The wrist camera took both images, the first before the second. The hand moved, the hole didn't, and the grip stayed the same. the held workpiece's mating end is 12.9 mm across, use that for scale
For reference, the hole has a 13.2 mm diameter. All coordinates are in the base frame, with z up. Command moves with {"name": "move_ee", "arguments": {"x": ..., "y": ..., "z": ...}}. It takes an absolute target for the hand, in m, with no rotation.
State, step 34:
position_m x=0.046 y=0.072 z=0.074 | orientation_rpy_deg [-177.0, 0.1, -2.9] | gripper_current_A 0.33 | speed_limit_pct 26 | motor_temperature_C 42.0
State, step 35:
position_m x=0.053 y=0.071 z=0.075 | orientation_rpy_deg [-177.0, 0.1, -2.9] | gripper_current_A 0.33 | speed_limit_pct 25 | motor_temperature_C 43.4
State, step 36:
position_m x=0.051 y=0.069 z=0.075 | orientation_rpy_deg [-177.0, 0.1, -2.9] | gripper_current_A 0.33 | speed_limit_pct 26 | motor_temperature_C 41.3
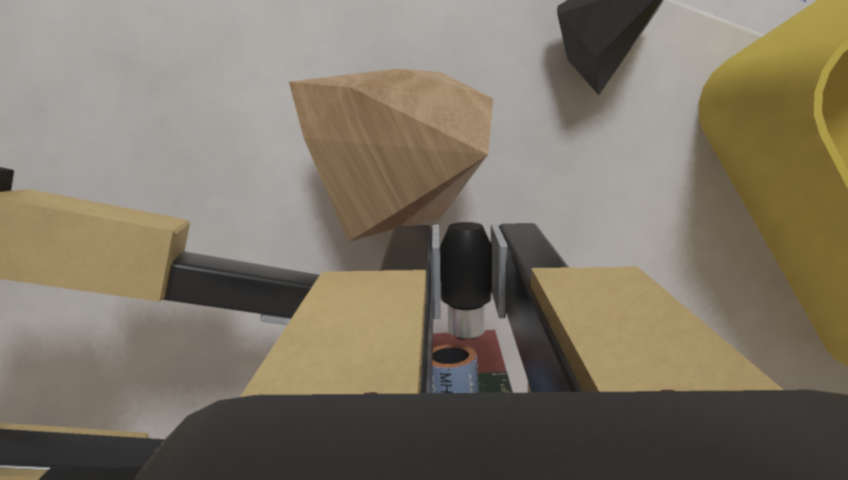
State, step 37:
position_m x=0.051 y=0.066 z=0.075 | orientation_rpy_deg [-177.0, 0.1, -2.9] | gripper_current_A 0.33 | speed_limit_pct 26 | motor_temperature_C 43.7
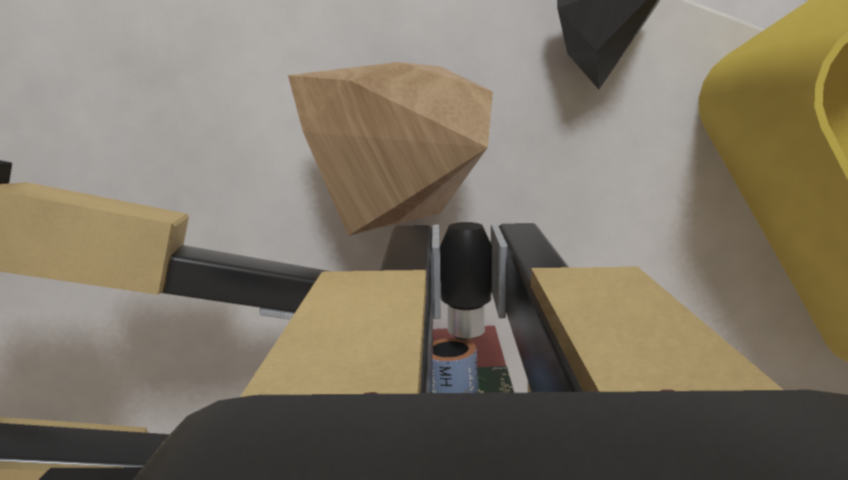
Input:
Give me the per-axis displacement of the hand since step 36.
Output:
x=0.000 y=-0.003 z=0.000
